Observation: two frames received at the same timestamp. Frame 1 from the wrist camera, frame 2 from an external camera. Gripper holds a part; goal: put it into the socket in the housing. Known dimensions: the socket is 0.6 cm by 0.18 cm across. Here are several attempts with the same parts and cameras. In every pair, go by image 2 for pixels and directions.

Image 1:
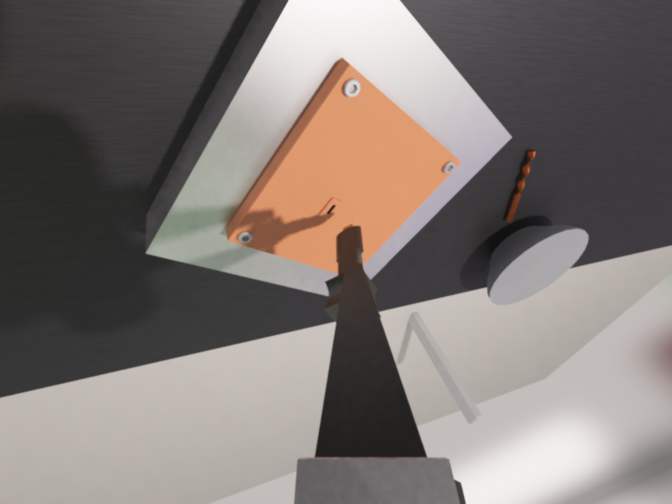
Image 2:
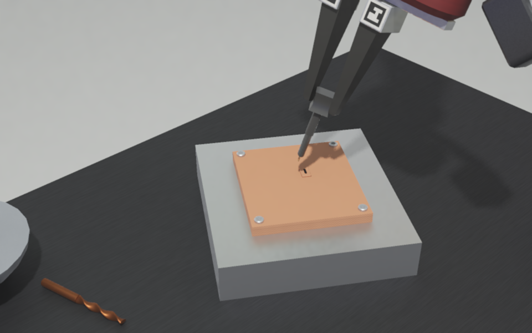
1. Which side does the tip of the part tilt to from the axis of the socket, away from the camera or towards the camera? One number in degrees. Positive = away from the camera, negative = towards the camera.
-11

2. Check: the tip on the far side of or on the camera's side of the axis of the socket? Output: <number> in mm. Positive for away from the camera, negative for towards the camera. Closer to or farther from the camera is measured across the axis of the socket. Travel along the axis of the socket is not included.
-1.8

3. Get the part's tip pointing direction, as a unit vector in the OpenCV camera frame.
[-0.33, 0.85, 0.41]

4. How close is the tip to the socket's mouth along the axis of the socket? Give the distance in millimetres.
10.7 mm

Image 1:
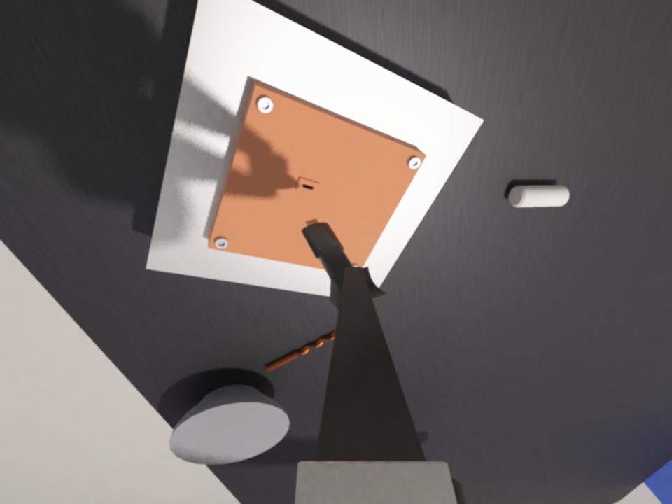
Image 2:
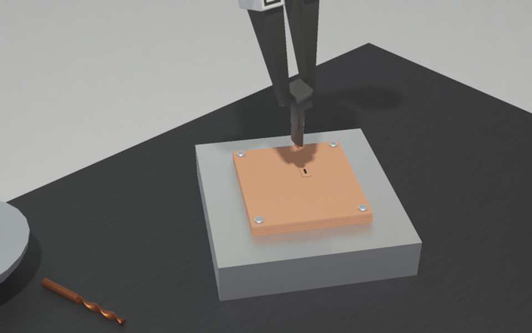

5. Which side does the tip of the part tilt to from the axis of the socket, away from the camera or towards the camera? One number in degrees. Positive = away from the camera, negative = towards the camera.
11

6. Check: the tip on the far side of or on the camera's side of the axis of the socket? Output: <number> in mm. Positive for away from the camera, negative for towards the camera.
-1.1

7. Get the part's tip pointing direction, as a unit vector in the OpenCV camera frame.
[0.01, 0.69, 0.72]

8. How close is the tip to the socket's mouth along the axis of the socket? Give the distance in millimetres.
21.1 mm

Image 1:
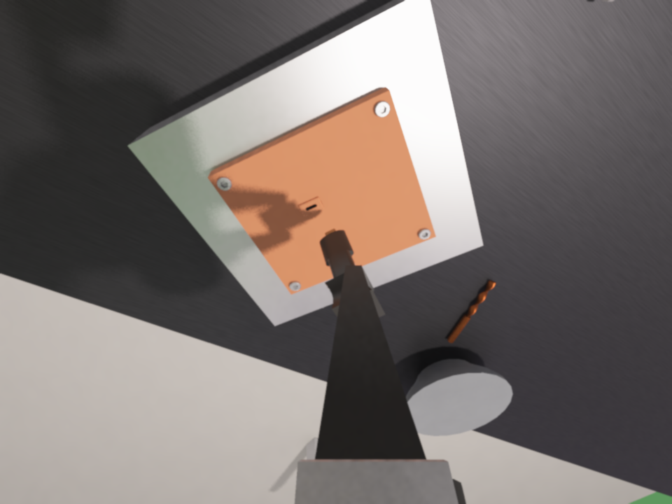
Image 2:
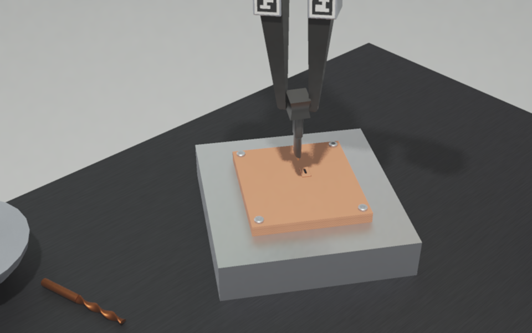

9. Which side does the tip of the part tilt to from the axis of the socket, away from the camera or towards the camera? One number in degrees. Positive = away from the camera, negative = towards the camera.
6

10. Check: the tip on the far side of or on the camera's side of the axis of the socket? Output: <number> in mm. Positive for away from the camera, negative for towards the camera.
-6.9

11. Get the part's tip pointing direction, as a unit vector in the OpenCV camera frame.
[0.02, 0.75, 0.66]

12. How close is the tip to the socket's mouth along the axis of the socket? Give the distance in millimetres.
15.7 mm

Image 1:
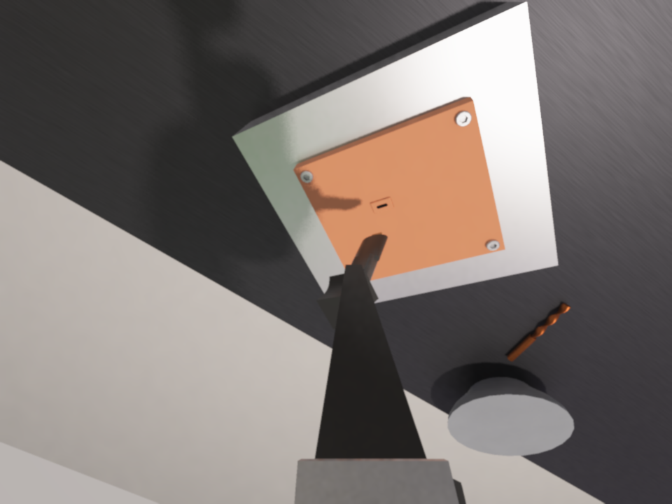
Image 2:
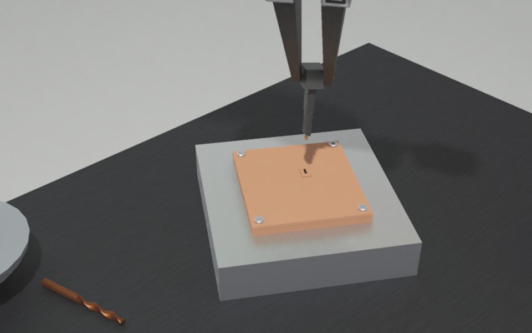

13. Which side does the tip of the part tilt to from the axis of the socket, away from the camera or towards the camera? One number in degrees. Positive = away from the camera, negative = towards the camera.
-9

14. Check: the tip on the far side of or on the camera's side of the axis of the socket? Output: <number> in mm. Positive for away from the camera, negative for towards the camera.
1.1

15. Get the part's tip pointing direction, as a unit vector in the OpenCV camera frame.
[-0.06, 0.90, 0.44]

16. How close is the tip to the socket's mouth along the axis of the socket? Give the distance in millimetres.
26.1 mm
